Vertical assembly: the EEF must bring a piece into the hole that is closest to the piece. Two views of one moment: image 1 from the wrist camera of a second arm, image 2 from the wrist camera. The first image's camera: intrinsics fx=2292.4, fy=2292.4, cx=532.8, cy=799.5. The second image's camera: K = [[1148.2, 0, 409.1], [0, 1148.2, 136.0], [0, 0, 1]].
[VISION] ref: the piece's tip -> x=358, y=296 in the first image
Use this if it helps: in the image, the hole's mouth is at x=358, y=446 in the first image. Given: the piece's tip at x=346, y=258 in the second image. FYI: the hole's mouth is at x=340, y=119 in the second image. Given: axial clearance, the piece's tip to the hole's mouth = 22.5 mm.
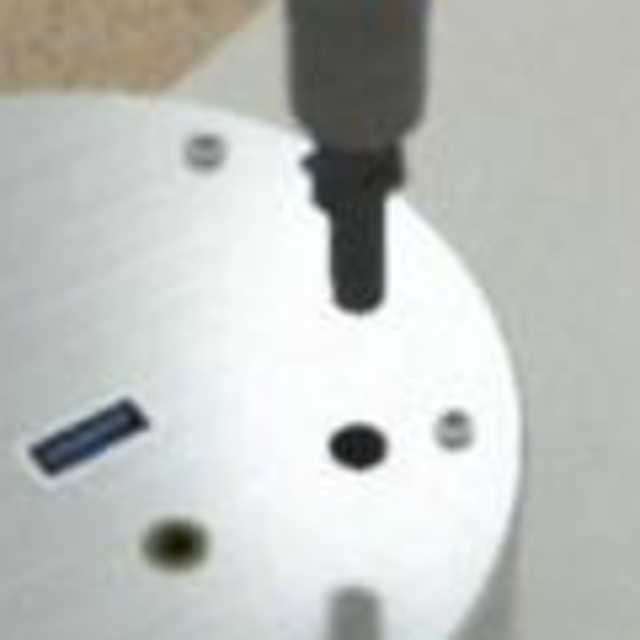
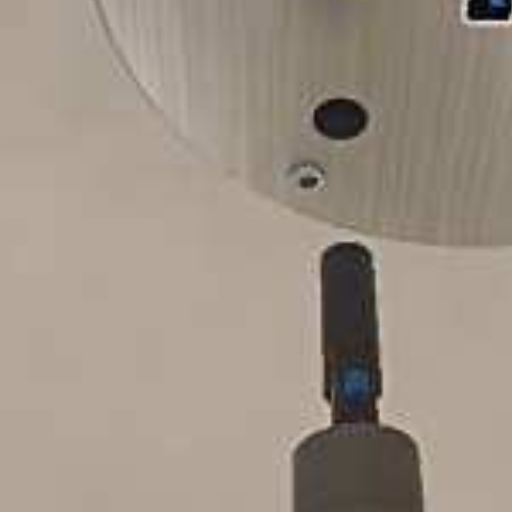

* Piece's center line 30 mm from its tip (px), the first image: x=357, y=46
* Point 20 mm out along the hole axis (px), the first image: x=358, y=313
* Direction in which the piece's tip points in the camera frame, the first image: [-0.06, 0.49, 0.87]
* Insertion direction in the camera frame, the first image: [-0.06, 0.49, 0.87]
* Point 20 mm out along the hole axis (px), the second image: x=345, y=241
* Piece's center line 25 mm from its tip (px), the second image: x=356, y=465
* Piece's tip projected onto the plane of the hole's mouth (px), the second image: x=340, y=119
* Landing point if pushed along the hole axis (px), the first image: x=358, y=446
